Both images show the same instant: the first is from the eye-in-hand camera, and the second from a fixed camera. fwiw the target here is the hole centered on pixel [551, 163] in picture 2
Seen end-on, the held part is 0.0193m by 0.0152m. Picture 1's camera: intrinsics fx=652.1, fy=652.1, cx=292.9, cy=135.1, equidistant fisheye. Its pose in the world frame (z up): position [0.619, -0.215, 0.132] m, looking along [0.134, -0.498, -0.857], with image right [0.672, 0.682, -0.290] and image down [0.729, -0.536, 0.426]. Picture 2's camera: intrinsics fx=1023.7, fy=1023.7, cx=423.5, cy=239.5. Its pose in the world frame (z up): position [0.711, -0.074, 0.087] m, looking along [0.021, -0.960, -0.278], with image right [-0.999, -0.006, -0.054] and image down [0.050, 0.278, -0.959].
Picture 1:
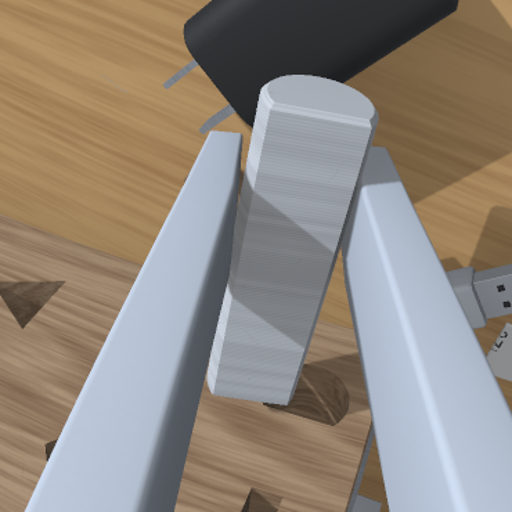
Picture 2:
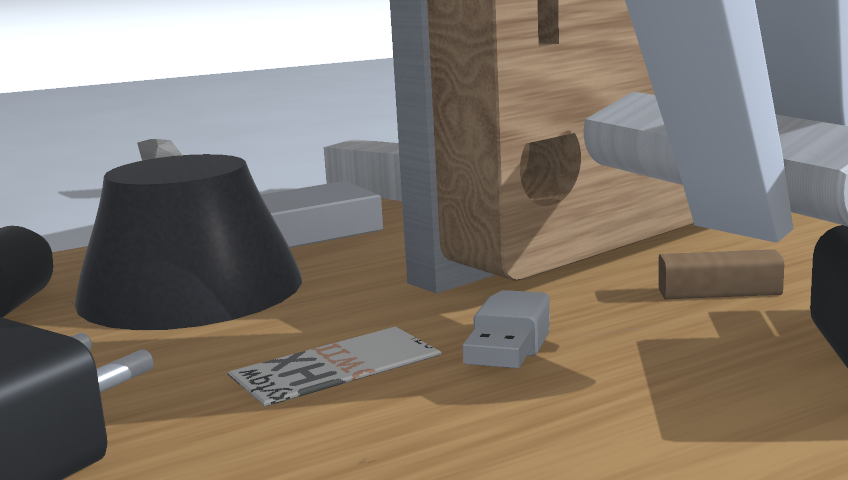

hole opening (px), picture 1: x=305, y=396
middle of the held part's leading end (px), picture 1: x=250, y=383
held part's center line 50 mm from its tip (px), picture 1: x=296, y=198
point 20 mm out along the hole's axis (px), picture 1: x=317, y=339
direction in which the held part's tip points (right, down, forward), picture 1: [-0.20, 0.86, 0.46]
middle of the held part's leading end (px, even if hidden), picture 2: x=611, y=125
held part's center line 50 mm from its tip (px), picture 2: x=786, y=161
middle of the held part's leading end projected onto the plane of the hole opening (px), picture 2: x=583, y=121
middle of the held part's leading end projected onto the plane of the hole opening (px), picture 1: x=247, y=408

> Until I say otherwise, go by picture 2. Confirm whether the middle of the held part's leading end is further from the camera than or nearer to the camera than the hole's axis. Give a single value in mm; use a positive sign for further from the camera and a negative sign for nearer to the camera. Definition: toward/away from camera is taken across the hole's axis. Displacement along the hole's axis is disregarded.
8.6

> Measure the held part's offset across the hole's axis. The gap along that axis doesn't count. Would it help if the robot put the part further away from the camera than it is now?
No

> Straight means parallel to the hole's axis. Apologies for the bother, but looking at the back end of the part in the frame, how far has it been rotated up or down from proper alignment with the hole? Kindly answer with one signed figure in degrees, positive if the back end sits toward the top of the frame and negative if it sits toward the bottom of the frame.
-2.9°

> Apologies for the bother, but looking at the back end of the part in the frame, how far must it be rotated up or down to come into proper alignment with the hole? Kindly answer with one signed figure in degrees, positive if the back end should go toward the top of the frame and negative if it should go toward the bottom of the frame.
+2.9°

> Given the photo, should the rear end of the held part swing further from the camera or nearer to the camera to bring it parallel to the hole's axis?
further

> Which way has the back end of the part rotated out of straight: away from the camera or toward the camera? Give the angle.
Toward the camera, 4.1°

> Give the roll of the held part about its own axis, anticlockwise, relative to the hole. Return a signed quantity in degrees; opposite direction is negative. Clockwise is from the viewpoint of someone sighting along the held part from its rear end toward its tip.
17.0

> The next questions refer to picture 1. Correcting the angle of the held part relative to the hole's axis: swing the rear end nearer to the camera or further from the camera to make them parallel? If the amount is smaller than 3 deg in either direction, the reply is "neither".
neither

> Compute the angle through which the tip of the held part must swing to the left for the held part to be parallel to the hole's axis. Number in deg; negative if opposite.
-5.0
